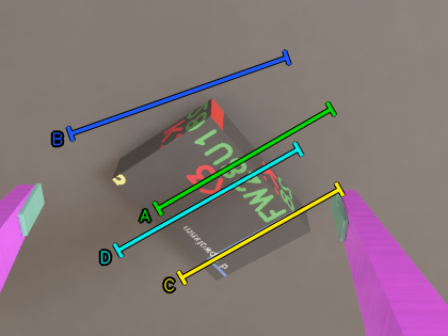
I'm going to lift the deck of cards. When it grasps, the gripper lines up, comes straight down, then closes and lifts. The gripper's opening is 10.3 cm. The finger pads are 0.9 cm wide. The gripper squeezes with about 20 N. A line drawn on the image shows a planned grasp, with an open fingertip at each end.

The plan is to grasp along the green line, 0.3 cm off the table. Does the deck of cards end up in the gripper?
Yes.
